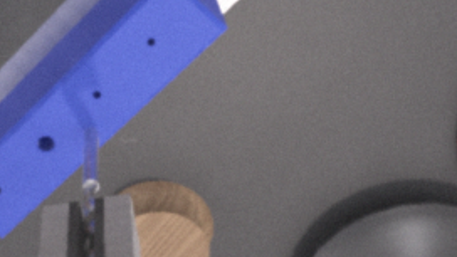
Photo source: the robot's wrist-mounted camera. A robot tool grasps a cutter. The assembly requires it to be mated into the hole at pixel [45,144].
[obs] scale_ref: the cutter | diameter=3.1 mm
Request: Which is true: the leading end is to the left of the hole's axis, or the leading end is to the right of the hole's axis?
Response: Right
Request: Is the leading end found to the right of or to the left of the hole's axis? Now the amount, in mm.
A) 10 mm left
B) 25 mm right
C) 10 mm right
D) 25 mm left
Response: C
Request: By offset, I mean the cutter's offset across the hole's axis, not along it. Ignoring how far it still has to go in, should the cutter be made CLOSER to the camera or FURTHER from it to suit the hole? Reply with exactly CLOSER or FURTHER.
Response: FURTHER
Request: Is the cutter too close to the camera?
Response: Yes.
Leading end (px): x=91, y=132
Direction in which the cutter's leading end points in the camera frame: [0.03, -0.51, 0.86]
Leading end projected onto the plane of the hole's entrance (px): x=91, y=129
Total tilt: 0 degrees
